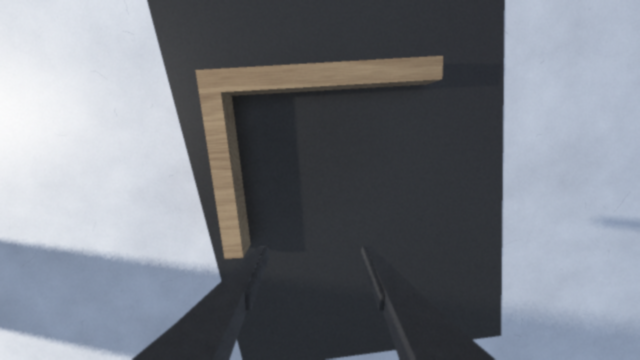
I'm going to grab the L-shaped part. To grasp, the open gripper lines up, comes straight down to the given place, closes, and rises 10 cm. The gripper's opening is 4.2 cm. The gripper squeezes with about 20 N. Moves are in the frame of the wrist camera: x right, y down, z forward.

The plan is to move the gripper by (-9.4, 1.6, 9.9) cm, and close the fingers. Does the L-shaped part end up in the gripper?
No.

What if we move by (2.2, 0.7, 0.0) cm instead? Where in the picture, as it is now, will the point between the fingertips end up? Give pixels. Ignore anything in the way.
(364, 267)

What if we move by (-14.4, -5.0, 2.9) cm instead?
(64, 148)

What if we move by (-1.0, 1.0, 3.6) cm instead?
(300, 250)

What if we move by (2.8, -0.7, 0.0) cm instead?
(376, 237)
